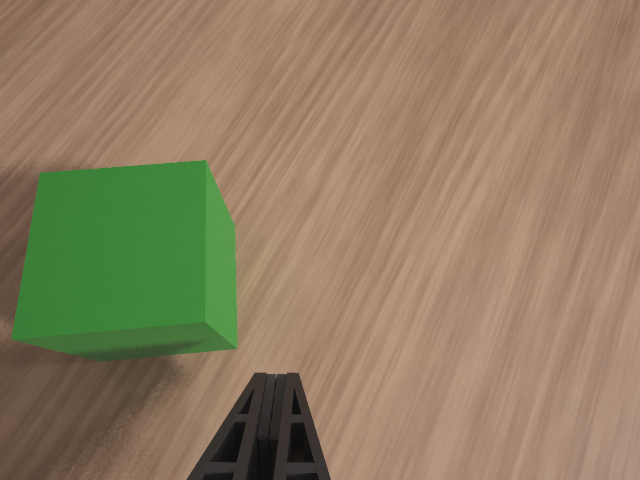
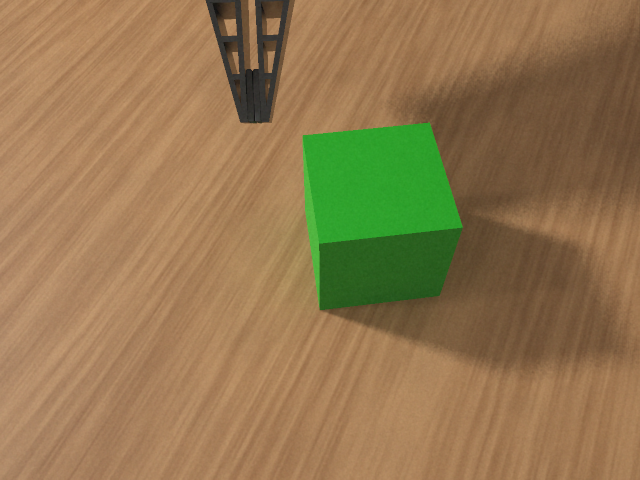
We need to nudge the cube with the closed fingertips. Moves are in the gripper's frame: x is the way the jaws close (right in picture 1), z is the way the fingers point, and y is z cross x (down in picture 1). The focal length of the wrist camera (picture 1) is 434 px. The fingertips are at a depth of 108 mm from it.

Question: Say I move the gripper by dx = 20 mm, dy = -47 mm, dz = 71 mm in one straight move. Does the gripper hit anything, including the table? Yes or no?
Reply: No

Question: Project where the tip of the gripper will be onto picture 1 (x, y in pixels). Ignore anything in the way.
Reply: (347, 147)

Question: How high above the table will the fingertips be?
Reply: 21 mm

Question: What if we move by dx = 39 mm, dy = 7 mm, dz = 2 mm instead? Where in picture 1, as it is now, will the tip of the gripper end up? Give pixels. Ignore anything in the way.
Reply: (428, 416)
